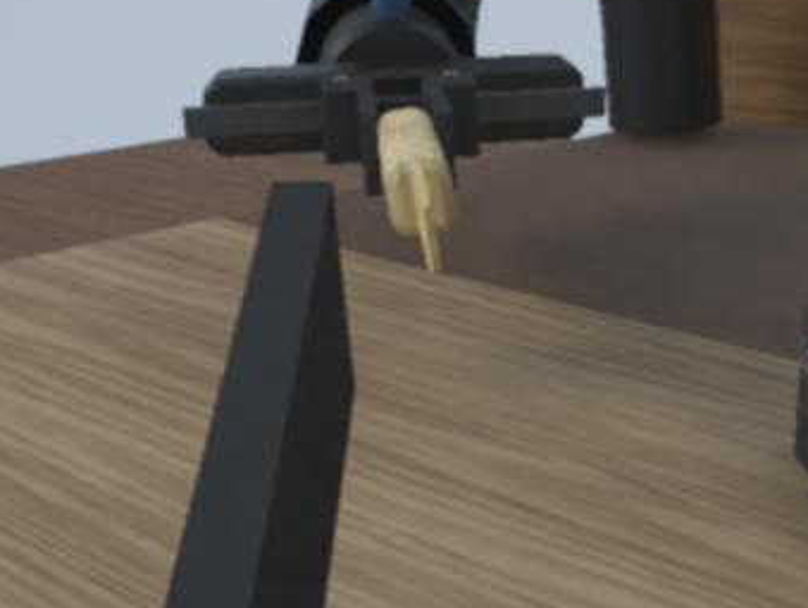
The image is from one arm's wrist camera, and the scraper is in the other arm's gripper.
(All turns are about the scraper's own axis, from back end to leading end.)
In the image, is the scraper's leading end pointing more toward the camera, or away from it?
Toward
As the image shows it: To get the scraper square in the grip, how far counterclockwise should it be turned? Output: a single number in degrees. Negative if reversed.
-5.9
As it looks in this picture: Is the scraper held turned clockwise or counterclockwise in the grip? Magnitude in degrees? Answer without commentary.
5.9° counterclockwise
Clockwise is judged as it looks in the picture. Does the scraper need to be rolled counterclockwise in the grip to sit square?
No
